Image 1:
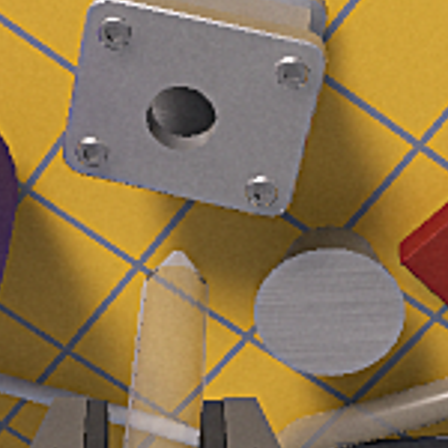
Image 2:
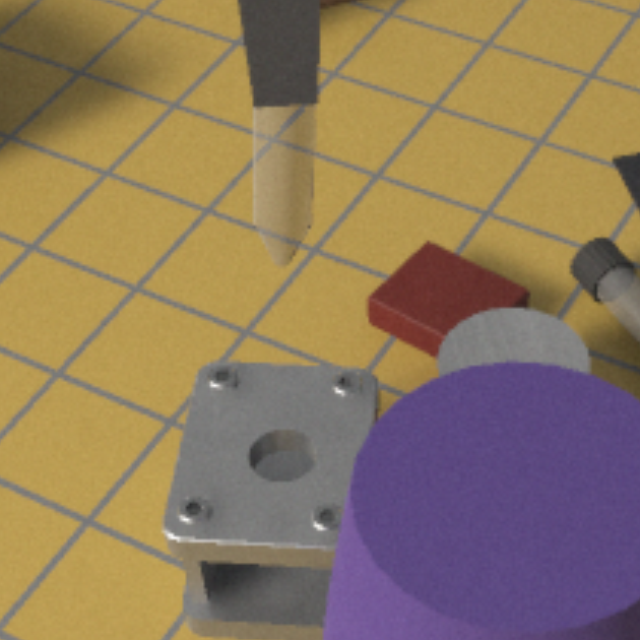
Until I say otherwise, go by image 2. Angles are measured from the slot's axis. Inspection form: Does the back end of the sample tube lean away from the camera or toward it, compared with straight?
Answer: The back end leans 4° away from the camera.
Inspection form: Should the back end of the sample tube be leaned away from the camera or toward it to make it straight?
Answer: The back end should be leaned 4° toward the camera.
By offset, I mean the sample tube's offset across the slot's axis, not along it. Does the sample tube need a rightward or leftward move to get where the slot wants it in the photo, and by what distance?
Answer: Leftward, 4 mm
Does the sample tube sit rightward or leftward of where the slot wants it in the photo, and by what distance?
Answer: Rightward, 4 mm
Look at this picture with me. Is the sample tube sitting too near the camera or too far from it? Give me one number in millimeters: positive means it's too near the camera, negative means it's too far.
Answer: -4 mm
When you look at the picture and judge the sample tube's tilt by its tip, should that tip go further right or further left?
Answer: The tip should go further right.
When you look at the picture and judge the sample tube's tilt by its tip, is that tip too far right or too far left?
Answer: The tip is too far left.
